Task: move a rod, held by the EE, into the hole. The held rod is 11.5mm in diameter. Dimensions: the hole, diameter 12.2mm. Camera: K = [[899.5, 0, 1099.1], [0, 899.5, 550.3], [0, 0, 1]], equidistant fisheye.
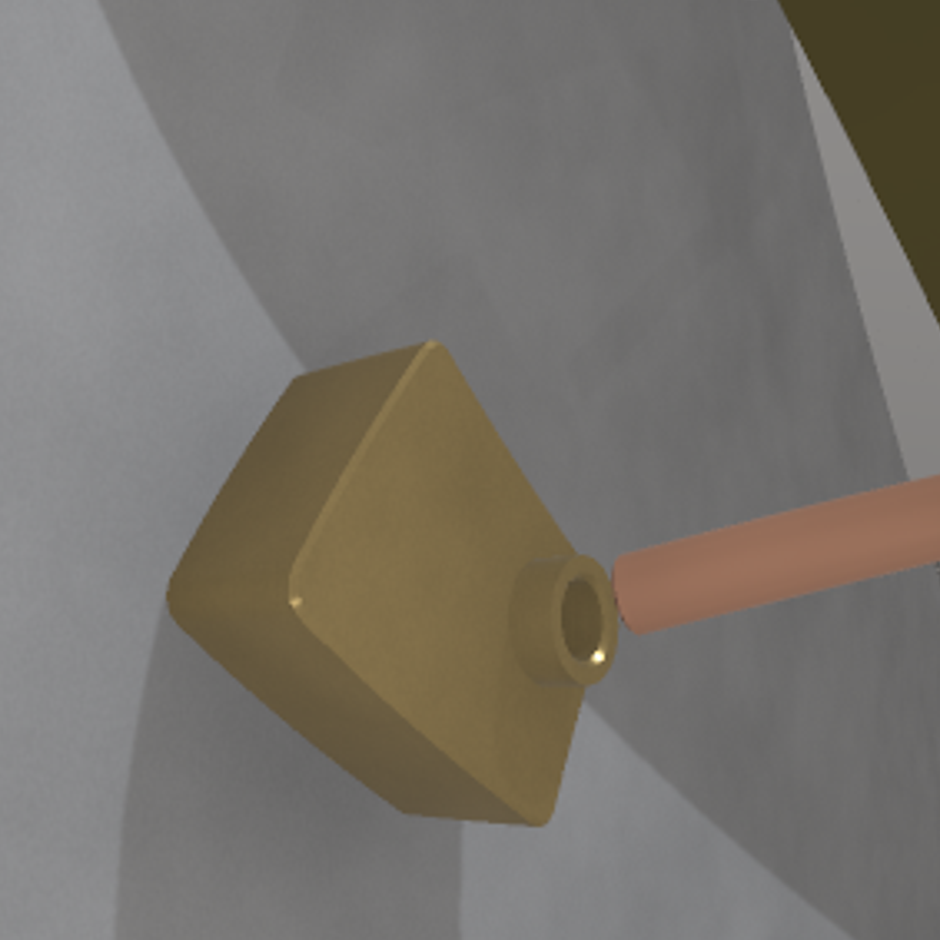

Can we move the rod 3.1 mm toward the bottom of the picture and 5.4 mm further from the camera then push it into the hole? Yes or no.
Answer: No. Swing the rod's rear end 10 degrees toward the bottom of the picture and 9 degrees nearer to the camera, pivoting on its tip. Then make that move, and guide it straight in.
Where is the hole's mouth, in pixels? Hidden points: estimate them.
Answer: (586, 620)
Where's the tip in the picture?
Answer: (626, 596)
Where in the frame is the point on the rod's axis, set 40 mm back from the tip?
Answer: (899, 527)
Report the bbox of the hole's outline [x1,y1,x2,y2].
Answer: [564, 578, 607, 661]
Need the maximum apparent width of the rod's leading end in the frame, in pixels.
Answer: 72 px
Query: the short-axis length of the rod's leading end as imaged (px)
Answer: 24 px
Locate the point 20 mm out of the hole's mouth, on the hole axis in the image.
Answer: (703, 614)
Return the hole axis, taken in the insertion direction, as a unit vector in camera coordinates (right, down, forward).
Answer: [-1.00, 0.06, 0.00]
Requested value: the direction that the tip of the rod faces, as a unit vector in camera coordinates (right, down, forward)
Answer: [-0.96, 0.23, -0.16]
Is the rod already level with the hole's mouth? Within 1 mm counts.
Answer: No
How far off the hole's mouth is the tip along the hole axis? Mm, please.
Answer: 10.5 mm
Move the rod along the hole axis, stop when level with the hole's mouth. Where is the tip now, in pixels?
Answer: (566, 599)
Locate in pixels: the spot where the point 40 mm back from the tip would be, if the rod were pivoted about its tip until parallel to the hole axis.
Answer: (900, 580)
